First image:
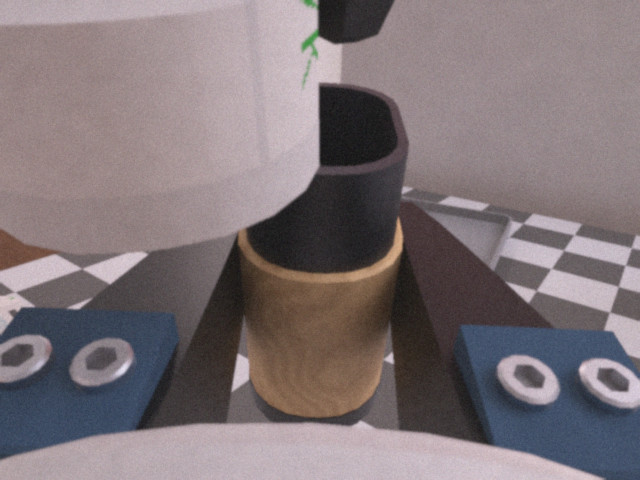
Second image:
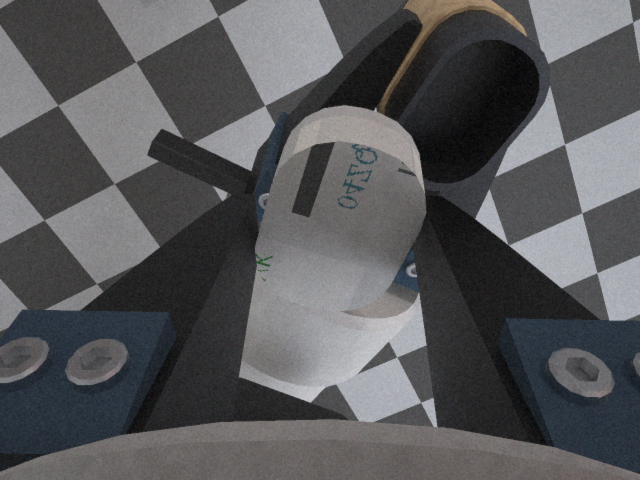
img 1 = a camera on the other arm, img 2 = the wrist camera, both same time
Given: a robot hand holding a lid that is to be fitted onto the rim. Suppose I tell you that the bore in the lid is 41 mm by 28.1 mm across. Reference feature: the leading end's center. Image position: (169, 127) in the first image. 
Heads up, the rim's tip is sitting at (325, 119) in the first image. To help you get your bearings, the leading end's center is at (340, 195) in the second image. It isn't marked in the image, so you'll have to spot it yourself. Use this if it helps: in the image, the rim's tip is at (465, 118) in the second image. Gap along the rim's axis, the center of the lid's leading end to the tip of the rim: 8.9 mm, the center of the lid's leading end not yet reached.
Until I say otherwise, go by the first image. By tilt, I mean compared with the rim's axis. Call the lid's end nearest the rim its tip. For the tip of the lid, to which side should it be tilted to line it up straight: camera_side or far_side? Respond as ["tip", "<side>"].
["tip", "camera_side"]
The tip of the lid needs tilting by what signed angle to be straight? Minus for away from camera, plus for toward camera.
+2.7°
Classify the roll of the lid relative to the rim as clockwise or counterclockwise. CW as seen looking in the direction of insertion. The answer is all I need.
counterclockwise
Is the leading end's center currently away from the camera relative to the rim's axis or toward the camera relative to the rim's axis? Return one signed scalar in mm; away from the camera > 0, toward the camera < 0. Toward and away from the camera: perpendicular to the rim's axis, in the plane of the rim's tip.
-24
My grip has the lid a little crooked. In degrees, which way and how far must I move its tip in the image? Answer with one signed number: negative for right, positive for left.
2.7°
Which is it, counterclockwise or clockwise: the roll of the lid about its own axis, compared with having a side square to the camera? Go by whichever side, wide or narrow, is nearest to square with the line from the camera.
clockwise
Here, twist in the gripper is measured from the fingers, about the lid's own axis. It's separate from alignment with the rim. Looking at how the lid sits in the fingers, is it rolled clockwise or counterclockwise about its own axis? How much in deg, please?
clockwise, 16.7 degrees
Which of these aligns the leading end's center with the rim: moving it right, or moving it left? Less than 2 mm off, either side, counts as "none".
right
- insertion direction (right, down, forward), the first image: [-0.03, 0.81, 0.59]
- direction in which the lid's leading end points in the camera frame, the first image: [0.01, 0.78, 0.63]
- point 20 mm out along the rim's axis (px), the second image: (488, 159)
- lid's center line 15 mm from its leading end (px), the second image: (335, 234)
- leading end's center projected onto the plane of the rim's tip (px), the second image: (340, 176)
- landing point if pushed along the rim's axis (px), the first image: (180, 196)
